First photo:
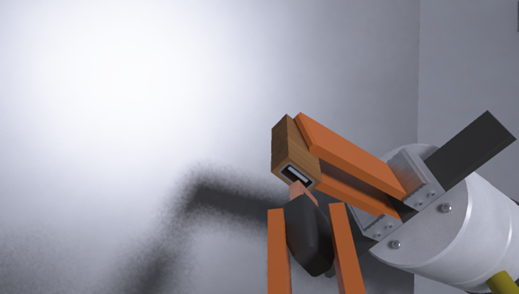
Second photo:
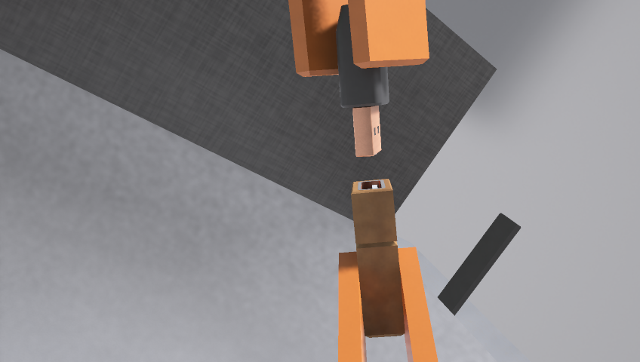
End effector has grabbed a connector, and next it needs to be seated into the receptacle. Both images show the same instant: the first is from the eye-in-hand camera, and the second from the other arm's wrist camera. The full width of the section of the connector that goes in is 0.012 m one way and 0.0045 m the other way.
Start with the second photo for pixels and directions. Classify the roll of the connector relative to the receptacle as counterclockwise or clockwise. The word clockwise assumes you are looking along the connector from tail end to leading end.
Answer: Clockwise
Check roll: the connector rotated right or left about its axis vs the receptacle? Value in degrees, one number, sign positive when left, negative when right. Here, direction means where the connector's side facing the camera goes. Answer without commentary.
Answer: +11
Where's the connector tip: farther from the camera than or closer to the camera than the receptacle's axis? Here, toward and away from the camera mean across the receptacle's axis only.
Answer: Closer
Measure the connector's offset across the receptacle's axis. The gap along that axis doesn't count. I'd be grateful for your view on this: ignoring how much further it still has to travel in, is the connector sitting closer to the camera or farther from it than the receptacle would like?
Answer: closer
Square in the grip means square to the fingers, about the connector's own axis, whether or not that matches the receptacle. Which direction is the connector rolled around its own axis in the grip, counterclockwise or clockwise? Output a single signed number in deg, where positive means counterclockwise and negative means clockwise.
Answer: +31
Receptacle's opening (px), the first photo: [296, 177]
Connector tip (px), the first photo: [303, 193]
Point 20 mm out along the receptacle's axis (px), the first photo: [299, 209]
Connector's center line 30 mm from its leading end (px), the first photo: [310, 248]
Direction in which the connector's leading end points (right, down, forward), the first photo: [0.02, -0.48, 0.88]
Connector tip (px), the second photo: [369, 153]
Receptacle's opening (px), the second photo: [371, 185]
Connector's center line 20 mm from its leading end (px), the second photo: [363, 73]
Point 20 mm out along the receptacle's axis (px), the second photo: [364, 107]
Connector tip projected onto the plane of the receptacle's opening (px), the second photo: [372, 186]
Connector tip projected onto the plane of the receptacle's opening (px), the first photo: [301, 180]
